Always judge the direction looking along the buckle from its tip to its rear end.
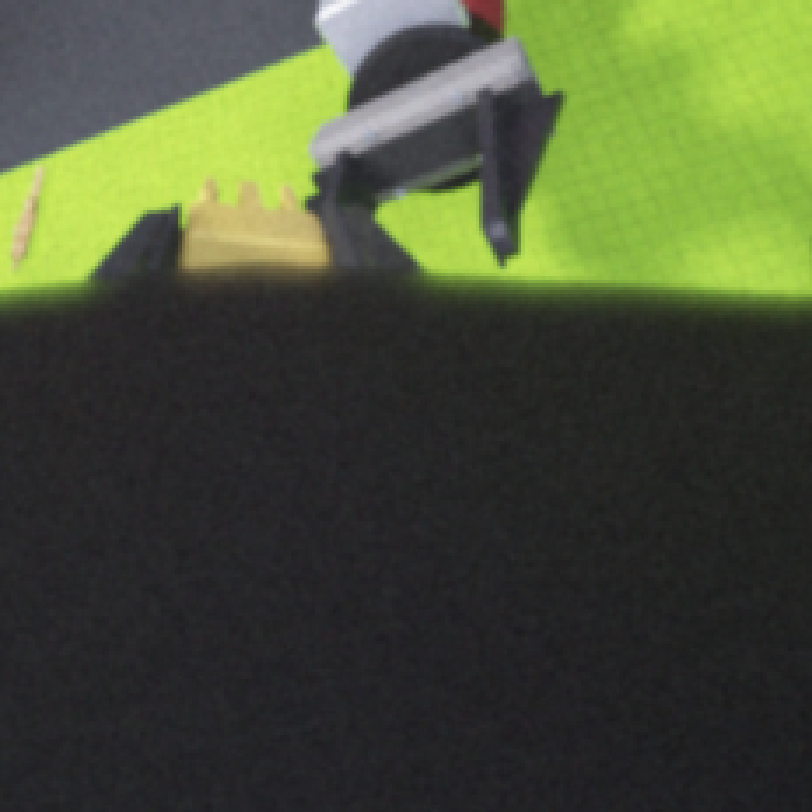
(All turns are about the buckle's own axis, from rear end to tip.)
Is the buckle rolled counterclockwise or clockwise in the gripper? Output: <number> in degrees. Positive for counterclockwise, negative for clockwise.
+8
